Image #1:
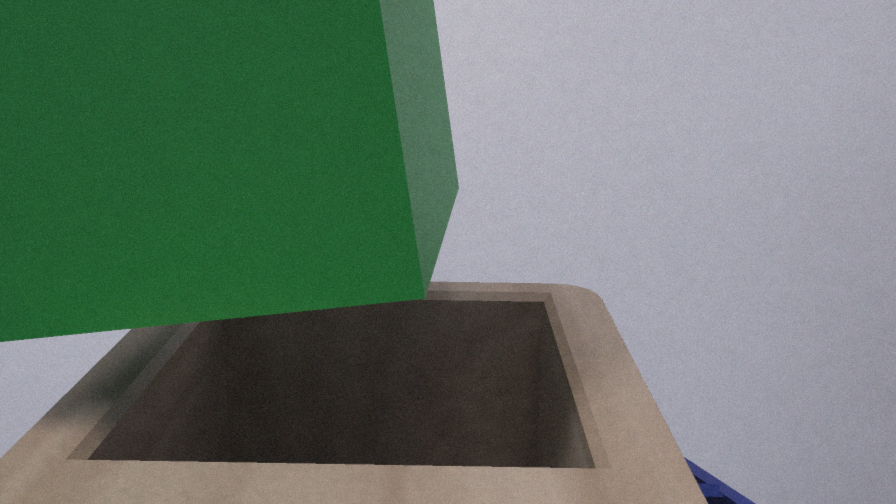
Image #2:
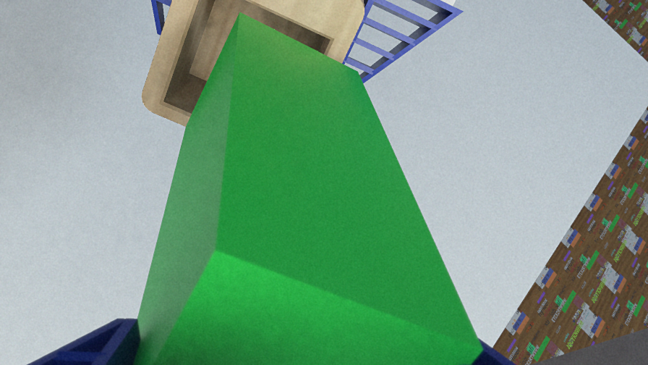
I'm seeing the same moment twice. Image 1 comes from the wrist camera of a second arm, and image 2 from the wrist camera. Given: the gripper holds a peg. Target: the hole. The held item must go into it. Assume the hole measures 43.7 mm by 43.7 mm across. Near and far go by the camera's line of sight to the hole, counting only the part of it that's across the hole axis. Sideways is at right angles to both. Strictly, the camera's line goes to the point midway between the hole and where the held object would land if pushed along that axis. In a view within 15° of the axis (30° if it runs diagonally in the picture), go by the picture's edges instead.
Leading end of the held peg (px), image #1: (256, 251)
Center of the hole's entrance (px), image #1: (365, 356)
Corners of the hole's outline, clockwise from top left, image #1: (220, 289), (544, 294), (597, 462), (82, 453)
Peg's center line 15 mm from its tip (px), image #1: (227, 112)
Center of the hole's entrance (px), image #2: (244, 72)
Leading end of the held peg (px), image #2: (271, 98)
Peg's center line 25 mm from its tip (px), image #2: (273, 130)
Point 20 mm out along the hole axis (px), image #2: (233, 90)
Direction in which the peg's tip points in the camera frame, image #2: [-0.09, -0.48, 0.87]
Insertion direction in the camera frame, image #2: [0.05, -0.43, 0.90]
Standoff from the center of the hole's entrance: 11.5 mm
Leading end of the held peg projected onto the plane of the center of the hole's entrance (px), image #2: (275, 88)
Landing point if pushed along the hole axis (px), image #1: (261, 351)
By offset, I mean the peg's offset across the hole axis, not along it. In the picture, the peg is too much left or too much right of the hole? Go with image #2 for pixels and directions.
Too much right
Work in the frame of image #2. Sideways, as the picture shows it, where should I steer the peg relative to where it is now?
Further left
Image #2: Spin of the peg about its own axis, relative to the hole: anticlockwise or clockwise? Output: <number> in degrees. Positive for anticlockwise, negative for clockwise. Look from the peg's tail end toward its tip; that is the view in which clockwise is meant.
-4
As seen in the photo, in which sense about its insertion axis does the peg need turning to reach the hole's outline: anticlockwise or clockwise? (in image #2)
anticlockwise
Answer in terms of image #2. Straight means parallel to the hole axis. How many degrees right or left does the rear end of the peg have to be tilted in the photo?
9° left.
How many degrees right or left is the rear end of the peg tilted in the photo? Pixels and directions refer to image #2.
9° right.
